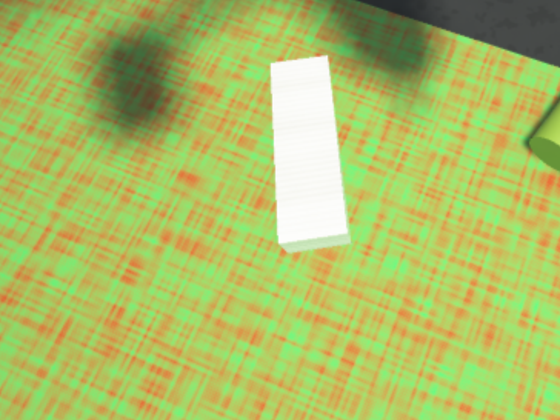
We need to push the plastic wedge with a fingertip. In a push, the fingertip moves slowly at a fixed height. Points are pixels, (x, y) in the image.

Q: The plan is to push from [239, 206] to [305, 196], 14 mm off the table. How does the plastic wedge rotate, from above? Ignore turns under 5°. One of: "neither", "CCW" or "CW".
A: CCW

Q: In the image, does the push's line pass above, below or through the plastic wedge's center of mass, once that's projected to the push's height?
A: Below it

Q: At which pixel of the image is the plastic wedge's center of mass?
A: [309, 168]

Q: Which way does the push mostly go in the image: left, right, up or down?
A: right
